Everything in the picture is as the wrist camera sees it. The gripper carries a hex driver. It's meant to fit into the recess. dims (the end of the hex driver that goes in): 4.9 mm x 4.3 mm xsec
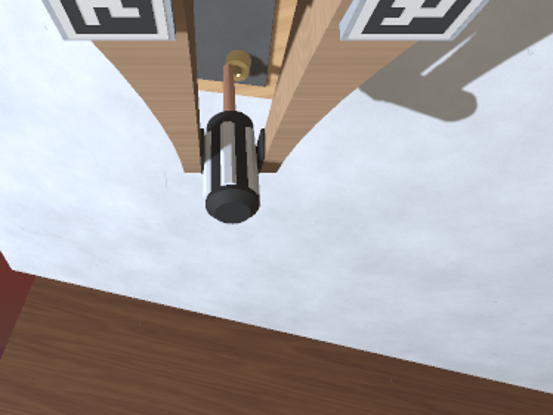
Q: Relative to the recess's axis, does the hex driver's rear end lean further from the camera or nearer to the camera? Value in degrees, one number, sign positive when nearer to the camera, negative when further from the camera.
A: 6
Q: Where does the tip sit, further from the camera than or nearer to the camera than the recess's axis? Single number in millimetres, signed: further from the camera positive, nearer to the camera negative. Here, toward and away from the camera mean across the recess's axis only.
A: -1
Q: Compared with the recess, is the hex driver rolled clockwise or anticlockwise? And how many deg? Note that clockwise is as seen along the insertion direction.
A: Can't tell exactly from this view: somewhere between 18 deg clockwise and 21 deg anticlockwise. I'd look again from closer, or from another side.
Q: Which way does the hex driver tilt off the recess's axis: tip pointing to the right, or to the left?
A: left
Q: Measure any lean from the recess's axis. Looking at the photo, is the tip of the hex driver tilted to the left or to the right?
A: To the left.
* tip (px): [228, 67]
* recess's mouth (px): [236, 70]
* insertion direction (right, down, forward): [0.19, -0.84, 0.51]
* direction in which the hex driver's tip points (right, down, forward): [0.01, -0.81, 0.59]
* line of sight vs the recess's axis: 41 deg
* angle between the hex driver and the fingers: 64 deg
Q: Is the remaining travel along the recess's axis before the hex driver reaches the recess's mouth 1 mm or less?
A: yes
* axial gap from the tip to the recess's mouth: 1 mm
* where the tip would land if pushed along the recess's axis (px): [228, 66]
